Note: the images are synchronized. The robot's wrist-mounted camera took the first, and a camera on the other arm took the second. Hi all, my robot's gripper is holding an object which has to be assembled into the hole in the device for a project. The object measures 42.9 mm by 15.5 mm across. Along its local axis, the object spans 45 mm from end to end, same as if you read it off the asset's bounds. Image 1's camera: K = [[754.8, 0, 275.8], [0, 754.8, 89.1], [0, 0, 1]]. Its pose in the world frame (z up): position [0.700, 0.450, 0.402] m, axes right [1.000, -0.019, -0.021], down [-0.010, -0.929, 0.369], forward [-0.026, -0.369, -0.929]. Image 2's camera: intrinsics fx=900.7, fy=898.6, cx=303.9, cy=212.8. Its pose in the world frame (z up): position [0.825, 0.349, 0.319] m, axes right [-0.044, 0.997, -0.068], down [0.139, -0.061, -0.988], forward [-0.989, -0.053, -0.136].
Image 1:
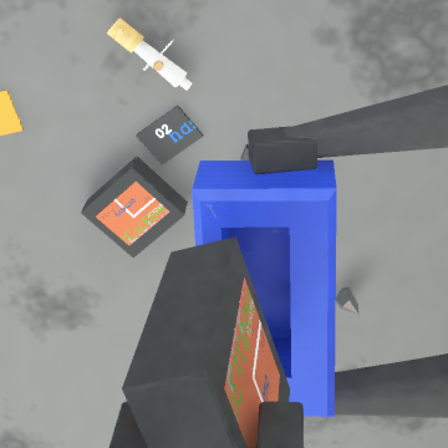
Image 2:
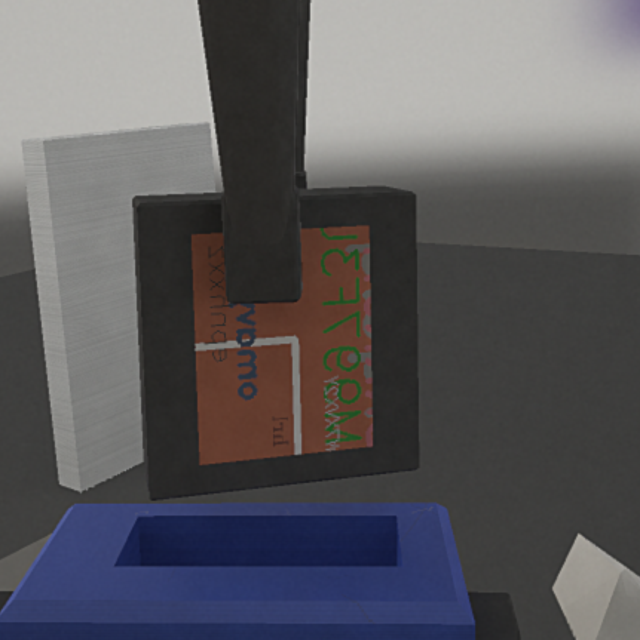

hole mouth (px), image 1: (257, 305)
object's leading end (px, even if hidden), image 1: (232, 320)
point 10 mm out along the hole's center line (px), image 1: (255, 330)
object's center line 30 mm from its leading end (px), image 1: (215, 414)
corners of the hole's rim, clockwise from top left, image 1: (221, 227), (289, 227), (291, 378), (228, 377)
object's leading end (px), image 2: (279, 468)
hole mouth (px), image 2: (262, 539)
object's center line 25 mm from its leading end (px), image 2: (274, 318)
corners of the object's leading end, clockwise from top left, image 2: (147, 466), (386, 440), (415, 470), (152, 500)
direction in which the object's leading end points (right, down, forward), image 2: [0.02, 0.99, 0.10]
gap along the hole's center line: 10 mm
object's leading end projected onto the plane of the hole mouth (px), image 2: (280, 523)
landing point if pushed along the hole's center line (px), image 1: (235, 296)

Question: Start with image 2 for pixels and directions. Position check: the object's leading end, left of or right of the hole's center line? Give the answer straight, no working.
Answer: right

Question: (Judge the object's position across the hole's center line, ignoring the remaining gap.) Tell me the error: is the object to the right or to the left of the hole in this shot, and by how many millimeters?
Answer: To the right, 3 millimeters

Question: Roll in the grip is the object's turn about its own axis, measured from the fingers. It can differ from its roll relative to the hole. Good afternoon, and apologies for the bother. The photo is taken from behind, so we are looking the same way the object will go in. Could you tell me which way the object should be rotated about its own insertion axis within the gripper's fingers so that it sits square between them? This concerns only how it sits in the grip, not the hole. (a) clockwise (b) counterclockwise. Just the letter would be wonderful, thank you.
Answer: a

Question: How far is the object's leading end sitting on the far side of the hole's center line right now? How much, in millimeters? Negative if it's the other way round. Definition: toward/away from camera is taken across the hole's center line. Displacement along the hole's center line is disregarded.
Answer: 5

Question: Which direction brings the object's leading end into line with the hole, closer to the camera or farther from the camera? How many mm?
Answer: closer, 5 mm

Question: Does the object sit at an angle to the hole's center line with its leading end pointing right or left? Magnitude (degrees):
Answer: 0 degrees

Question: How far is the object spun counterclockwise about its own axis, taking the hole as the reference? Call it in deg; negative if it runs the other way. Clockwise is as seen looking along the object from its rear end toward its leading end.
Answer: 16

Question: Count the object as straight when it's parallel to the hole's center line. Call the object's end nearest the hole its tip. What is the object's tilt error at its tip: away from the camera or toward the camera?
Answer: The tip is off by 2° toward the camera.

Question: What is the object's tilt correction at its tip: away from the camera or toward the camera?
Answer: The tip needs 2° away from the camera.

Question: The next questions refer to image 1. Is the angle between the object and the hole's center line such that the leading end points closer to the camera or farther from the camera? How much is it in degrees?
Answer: 0 degrees

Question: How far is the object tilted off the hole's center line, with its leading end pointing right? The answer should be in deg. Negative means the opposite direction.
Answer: 2

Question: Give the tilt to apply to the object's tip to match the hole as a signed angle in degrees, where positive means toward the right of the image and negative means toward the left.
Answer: -2°
